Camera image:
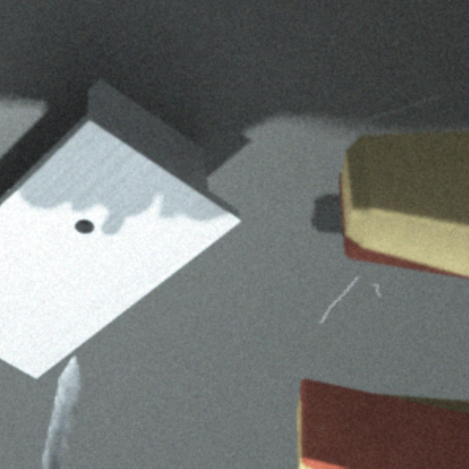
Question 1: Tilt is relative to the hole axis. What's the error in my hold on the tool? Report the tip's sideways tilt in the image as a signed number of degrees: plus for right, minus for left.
7°

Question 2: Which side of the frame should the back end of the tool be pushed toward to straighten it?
Right

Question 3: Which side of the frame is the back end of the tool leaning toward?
Left

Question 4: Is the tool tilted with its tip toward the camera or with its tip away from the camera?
It's tilted 9° with its tip away from the camera.

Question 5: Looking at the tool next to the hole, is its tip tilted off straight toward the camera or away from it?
Its tip is tilted off away from the camera.

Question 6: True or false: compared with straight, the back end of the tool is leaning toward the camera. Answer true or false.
true

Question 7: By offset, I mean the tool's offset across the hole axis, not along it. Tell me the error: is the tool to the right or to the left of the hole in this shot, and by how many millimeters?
To the left, 0.9 millimeters

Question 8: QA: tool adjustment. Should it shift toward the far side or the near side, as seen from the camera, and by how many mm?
Near side, 4.4 mm

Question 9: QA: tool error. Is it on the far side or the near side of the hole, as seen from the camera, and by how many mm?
Far side, 4.4 mm
